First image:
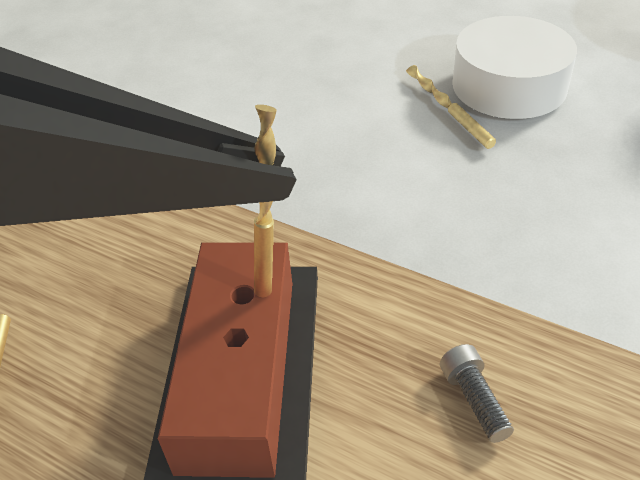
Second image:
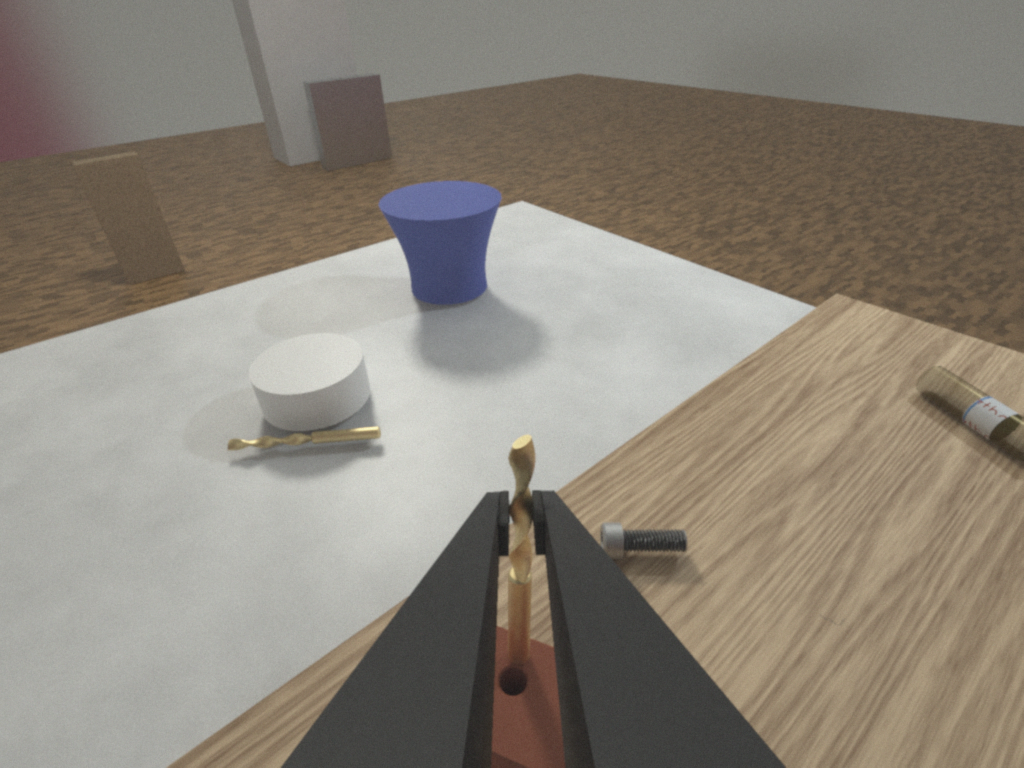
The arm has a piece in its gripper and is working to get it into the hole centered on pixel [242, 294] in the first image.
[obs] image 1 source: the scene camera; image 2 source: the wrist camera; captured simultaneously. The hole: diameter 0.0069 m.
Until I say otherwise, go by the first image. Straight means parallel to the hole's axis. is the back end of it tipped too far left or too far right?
right
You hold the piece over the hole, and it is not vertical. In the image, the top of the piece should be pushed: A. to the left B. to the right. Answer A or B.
A
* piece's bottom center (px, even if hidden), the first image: (262, 291)
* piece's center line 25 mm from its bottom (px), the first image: (263, 233)
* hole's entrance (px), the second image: (513, 680)
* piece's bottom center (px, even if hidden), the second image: (518, 655)
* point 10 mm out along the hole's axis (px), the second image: (511, 659)
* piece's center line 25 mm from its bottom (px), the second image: (519, 589)
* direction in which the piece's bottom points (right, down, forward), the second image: [0.00, 0.87, 0.49]
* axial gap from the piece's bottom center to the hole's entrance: 0.4 mm
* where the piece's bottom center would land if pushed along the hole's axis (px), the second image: (518, 656)
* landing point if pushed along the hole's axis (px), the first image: (262, 292)
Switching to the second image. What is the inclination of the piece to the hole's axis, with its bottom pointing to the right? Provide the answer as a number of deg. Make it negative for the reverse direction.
-2
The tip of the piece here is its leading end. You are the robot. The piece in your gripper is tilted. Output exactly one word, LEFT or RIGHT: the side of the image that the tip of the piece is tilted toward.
LEFT
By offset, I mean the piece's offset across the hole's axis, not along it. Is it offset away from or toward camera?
Away
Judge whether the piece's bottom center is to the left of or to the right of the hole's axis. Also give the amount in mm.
1.8 mm right
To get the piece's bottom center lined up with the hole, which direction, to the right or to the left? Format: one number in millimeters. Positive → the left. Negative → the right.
1.8
